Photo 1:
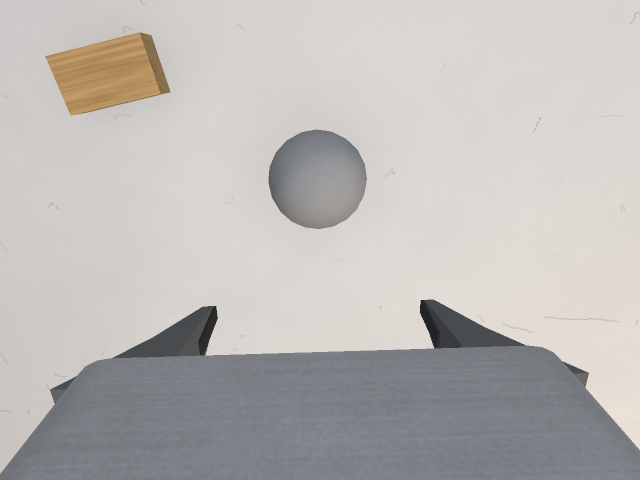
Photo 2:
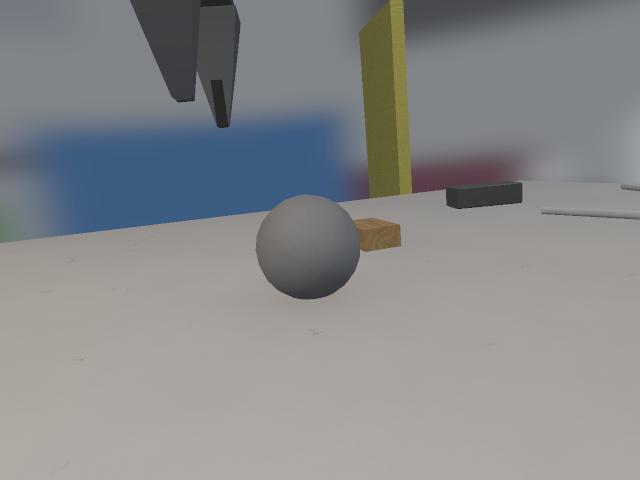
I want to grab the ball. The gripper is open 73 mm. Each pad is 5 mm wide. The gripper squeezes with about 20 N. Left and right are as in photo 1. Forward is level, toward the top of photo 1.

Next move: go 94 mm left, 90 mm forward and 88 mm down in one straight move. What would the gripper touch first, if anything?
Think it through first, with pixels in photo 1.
Path of the gripper's tip: (318, 308) to (116, 47)
Height above the table: 78 mm to -9 mm
After 61 mm, a finger hits the ball at (317, 192).
Answer: The ball
